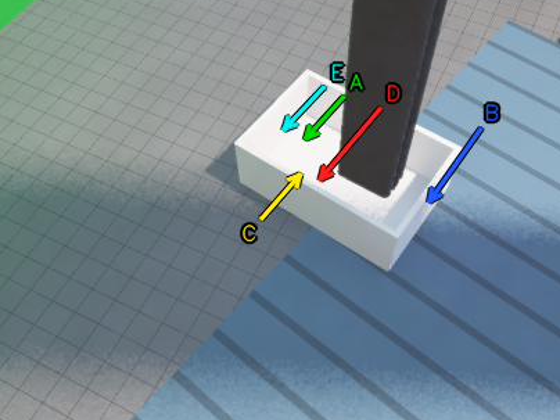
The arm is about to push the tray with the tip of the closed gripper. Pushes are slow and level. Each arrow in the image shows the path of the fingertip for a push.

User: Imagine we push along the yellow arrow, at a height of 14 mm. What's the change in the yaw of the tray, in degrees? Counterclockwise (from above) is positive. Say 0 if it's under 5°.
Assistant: -13
